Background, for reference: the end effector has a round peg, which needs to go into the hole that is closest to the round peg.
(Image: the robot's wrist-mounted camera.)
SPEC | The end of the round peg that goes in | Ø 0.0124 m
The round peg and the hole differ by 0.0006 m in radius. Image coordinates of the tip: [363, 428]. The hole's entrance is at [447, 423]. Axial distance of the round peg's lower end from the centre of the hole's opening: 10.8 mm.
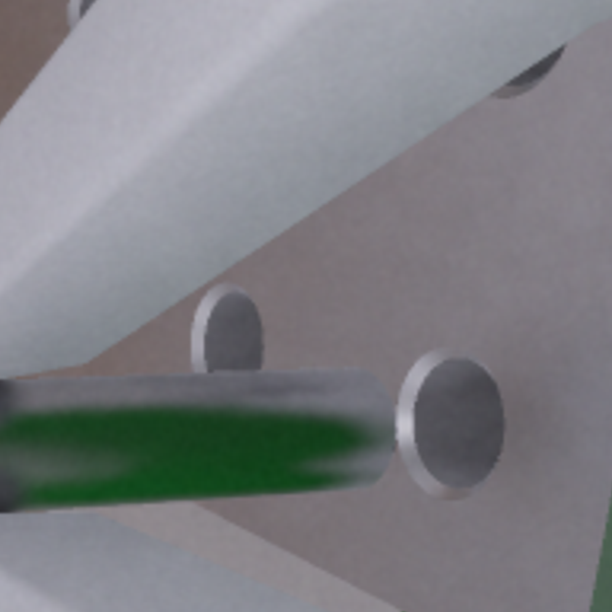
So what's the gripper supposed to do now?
It's lined up and straight, so push it straight in.
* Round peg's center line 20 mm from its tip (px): [193, 436]
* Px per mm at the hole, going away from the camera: 6.8
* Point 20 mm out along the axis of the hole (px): [285, 432]
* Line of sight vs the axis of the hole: 49°
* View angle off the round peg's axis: 52°
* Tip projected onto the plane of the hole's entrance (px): [450, 423]
